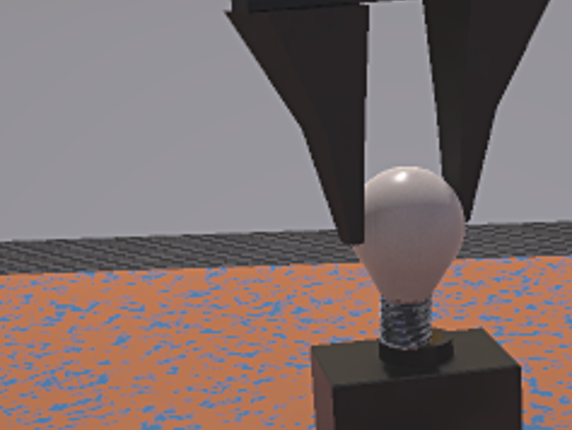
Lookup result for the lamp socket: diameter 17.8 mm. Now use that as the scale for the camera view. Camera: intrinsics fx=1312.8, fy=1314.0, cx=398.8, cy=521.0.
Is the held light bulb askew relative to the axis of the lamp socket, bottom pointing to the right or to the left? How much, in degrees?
left, 3°
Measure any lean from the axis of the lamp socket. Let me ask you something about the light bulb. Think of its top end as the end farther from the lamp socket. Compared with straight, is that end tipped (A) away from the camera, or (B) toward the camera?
B
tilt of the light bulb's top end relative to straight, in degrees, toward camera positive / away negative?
+10°
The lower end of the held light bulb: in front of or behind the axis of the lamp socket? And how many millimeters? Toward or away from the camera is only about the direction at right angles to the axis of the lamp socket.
Unclear from this view: probably between 12.0 mm in front and 1.0 mm in front. I'd look again from closer, or from another side.
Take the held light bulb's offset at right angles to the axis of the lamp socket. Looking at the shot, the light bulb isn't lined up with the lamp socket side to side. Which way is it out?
Left
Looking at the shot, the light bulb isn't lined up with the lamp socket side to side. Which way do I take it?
Right
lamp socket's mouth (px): [415, 337]
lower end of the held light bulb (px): [404, 339]
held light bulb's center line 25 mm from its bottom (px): [406, 266]
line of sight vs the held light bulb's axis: 63°
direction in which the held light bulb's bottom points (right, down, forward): [-0.01, 0.82, 0.57]
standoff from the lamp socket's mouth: 1.5 mm
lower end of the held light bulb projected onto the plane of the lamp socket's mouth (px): [405, 343]
